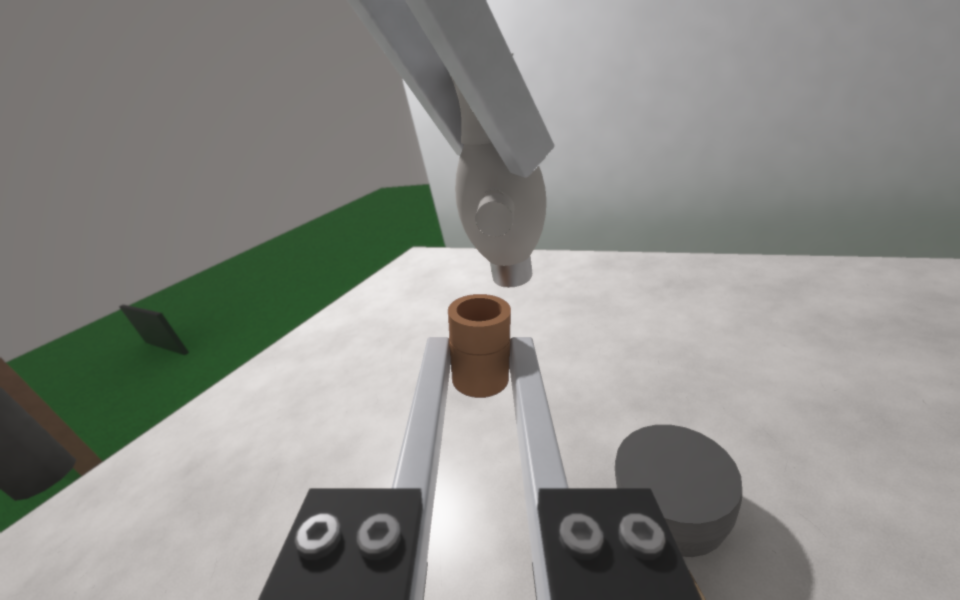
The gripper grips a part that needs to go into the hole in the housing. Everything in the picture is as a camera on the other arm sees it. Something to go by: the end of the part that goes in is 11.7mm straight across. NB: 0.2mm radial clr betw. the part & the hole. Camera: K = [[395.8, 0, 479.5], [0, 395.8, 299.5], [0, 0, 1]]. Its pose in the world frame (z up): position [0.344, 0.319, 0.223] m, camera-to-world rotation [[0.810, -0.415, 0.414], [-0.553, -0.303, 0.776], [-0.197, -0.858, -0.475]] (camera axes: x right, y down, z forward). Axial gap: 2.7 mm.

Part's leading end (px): (512, 277)
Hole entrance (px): (479, 309)
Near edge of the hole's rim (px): (478, 321)
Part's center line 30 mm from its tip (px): (497, 174)
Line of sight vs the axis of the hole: 59.2 degrees
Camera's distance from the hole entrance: 10.5 cm
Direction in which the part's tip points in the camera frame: [0.17, 0.82, 0.54]
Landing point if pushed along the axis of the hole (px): (512, 285)
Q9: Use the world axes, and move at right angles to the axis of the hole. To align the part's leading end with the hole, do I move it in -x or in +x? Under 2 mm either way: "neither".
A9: -x
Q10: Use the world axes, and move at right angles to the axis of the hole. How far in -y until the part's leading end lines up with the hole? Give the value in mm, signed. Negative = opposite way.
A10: 6
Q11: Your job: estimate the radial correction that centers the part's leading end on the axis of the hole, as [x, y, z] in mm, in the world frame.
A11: [-15.4, -5.5, 1.7]
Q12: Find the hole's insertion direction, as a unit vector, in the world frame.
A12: [-0.15, 0.11, -0.98]
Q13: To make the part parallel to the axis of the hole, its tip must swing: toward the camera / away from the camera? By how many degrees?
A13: Toward, 4.4 degrees
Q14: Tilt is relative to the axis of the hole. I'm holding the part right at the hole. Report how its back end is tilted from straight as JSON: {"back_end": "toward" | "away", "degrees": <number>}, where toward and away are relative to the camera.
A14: {"back_end": "toward", "degrees": 4.4}
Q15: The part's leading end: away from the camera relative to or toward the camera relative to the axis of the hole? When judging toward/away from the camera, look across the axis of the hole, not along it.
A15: Away
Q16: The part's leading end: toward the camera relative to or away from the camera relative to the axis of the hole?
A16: Away
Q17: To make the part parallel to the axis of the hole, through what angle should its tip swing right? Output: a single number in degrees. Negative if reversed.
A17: -9.2
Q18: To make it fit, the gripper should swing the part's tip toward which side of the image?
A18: Left
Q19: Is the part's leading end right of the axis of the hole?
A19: Yes
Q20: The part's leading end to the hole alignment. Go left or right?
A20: Left
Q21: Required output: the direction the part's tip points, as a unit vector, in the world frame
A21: [0.03, 0.08, -1.00]
